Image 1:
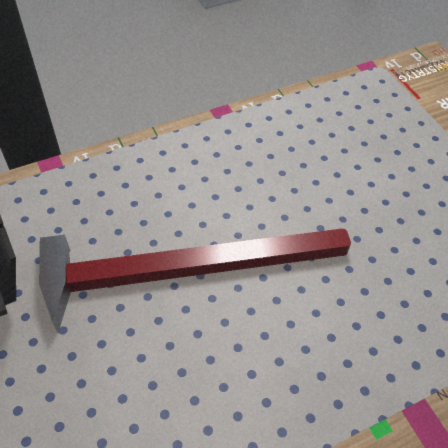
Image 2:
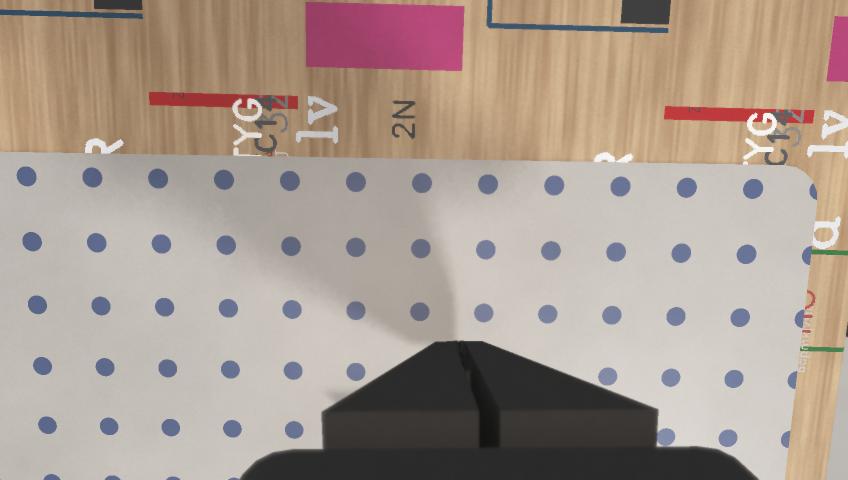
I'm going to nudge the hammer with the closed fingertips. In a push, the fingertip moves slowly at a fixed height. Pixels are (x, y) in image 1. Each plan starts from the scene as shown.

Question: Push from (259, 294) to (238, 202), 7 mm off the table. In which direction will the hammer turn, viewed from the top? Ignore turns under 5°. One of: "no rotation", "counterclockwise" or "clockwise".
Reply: counterclockwise

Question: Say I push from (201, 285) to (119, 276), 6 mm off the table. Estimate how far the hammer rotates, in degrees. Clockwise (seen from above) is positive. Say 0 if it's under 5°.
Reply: -16

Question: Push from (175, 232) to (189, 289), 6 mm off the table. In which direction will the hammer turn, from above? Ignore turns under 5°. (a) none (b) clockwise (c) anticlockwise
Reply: b

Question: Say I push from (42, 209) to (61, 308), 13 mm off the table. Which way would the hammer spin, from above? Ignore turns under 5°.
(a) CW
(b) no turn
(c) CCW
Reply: c

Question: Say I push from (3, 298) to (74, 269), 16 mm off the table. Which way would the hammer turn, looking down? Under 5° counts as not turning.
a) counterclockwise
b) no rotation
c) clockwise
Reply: b
